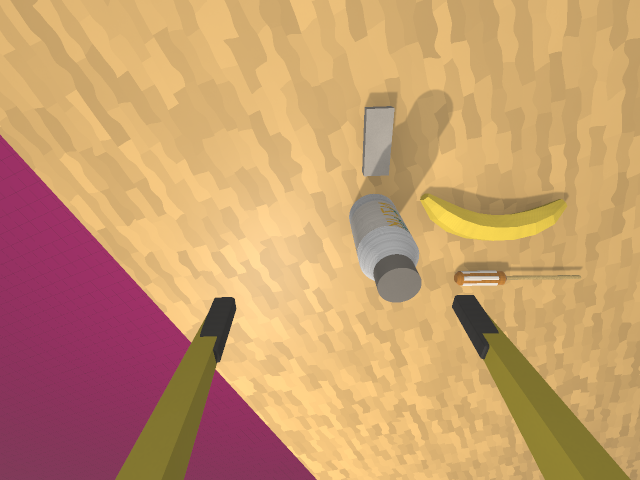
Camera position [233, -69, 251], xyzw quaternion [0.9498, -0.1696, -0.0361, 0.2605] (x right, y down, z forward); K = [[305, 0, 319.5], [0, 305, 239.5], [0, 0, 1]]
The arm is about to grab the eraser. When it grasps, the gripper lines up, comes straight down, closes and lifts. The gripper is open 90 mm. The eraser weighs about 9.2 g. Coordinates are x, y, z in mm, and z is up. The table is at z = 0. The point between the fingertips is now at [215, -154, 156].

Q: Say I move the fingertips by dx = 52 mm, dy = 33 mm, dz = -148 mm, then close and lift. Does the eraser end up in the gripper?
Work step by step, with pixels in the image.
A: Open fingertips: [320, 118] and [438, 118]
Their height above the table: 7 mm
Way in: clear.
The fingers overlap it by 4 mm from their tips.
Width at the pads: 20 mm
Once gripped, the pads press on it head-on.
Weight: about 9.2 g
Center of mass: [377, 142], 18 mm horizontally from the middle of where it's gripped
The pads can hold that.
Answer: Yes.

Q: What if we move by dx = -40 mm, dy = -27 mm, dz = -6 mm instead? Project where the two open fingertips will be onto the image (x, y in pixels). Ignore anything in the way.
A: [191, 355] and [373, 353]

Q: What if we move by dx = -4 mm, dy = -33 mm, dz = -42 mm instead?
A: [271, 295] and [425, 293]
